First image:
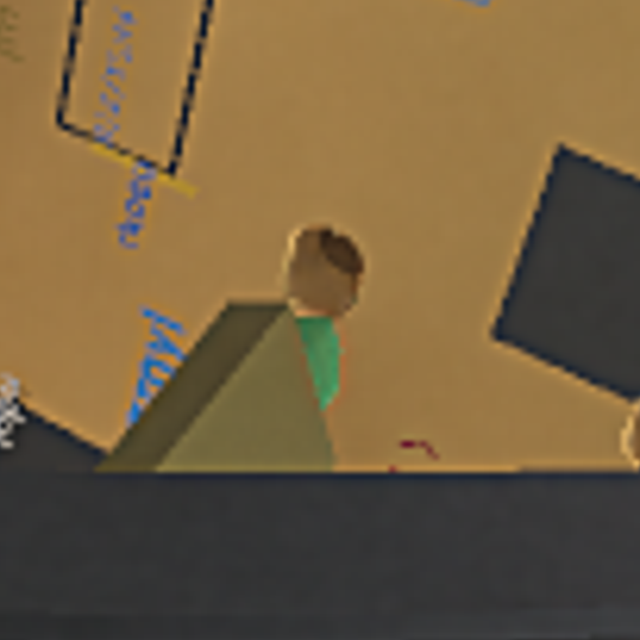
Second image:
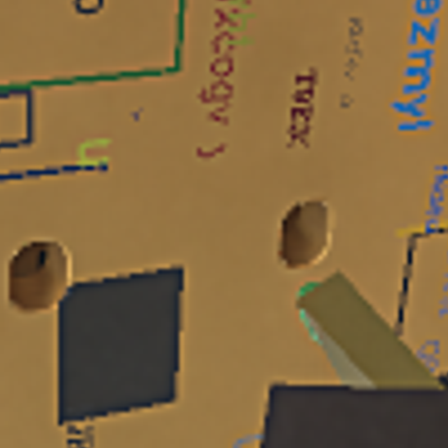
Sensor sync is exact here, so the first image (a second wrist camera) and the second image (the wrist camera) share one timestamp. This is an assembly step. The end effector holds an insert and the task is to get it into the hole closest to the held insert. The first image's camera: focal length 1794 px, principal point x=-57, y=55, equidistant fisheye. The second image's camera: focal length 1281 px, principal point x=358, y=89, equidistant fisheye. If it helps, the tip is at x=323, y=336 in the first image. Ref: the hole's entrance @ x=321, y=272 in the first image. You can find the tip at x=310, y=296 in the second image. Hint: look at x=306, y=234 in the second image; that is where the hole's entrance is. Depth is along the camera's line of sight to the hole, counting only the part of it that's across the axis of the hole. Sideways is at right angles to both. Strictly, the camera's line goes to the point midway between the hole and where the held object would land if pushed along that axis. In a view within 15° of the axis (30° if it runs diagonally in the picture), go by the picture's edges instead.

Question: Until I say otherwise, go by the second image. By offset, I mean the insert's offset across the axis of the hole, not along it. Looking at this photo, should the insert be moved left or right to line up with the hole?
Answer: It should be moved right.
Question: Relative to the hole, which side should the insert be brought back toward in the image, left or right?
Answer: Right
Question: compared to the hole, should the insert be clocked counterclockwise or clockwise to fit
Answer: clockwise
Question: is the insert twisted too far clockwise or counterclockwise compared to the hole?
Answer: counterclockwise
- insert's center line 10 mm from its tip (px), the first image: x=269, y=401
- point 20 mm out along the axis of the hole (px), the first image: x=212, y=389
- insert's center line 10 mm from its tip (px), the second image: x=352, y=342
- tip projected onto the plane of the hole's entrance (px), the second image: x=271, y=253
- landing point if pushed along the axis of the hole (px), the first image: x=372, y=279
